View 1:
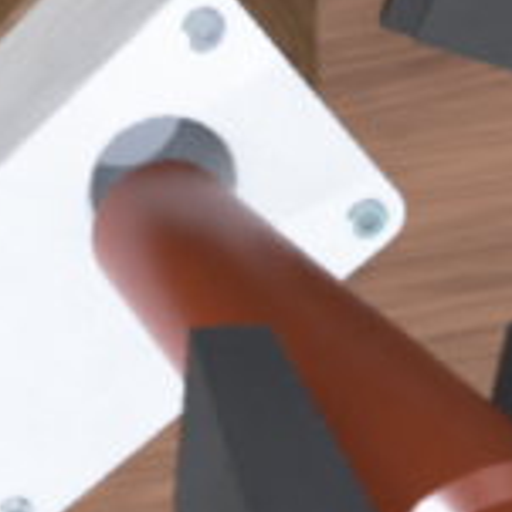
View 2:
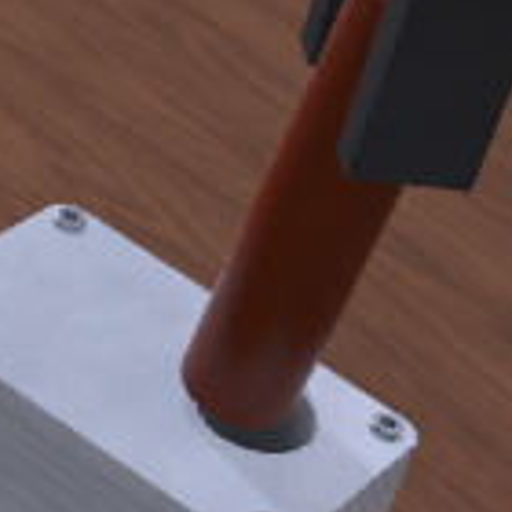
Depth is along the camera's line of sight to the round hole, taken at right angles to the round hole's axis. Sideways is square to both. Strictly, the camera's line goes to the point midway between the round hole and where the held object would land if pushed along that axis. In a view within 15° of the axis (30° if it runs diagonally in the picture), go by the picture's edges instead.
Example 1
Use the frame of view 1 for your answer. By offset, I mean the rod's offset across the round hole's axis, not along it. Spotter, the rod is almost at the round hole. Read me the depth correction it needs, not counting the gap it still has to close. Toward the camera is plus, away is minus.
+3.5 mm
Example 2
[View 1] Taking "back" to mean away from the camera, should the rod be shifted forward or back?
forward
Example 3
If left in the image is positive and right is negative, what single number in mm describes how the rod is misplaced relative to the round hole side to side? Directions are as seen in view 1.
+3.1 mm
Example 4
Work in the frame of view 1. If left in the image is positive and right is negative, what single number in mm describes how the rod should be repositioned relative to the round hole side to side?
-3.1 mm
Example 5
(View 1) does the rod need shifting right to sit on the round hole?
yes
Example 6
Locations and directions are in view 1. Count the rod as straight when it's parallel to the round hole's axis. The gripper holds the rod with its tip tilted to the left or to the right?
The tip is tilted to the left.
